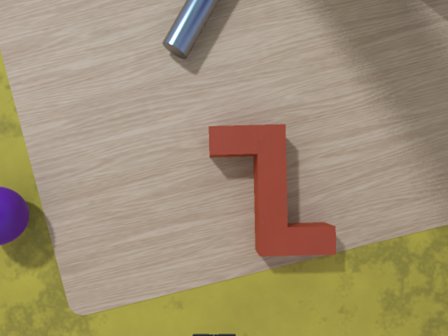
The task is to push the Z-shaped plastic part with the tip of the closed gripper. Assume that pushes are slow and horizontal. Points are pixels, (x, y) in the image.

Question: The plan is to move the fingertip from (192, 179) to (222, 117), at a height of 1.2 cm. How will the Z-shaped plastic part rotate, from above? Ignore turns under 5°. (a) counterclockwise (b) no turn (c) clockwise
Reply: c
